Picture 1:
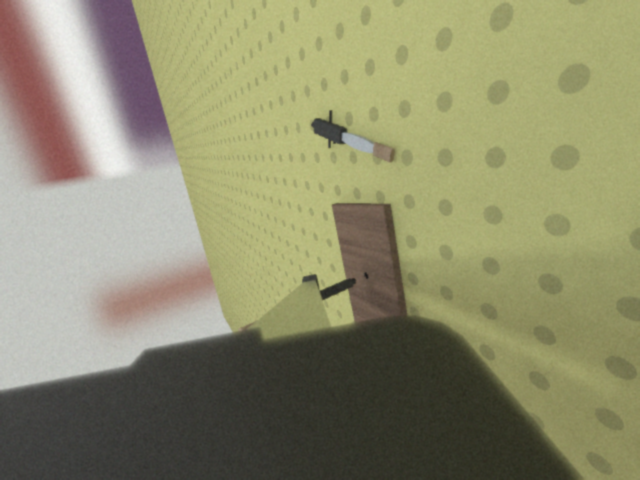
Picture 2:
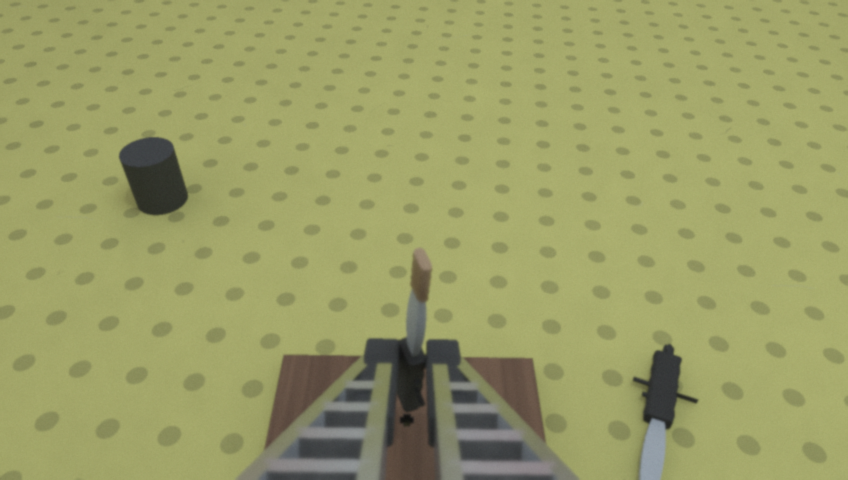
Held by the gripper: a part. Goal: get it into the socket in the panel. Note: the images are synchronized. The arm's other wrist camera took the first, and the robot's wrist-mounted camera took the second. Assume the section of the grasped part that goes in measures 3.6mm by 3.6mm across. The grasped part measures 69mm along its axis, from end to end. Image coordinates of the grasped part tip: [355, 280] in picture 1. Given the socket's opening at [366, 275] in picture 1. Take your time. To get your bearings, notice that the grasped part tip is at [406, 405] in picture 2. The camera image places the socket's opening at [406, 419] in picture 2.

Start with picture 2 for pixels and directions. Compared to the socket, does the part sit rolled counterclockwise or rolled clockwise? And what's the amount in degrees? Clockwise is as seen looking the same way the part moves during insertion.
counterclockwise, 22°

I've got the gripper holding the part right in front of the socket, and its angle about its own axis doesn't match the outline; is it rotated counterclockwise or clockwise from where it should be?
It's rotated 22° counterclockwise from where it should be.

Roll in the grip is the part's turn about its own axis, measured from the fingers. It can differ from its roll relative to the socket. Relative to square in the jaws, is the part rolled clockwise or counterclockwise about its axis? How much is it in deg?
counterclockwise, 22°

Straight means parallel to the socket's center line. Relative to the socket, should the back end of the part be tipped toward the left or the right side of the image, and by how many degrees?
Toward the left side, 3 degrees

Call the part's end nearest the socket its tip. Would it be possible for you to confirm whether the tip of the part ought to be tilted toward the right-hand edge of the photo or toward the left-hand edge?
It ought to be tilted toward the right-hand edge.

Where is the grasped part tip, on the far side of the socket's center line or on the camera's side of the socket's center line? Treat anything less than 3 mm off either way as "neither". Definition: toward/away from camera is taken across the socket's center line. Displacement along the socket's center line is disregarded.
neither

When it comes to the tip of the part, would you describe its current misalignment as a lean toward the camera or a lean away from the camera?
Away

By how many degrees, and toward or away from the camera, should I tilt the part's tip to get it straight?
7 degrees, toward the camera.

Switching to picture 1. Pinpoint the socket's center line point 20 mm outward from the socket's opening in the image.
[337, 287]

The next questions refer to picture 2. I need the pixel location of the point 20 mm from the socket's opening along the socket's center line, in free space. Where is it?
[407, 381]

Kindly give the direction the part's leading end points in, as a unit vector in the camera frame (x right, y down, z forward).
[-0.07, 0.65, 0.76]

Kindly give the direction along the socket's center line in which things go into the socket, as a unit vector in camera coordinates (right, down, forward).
[-0.02, 0.73, 0.68]

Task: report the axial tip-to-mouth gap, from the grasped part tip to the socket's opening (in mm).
8.2 mm

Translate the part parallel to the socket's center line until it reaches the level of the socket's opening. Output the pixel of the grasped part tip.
[406, 420]

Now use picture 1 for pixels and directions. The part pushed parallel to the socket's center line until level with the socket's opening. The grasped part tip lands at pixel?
[366, 275]

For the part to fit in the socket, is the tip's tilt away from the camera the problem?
Yes

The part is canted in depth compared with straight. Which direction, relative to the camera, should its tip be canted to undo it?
Toward the camera
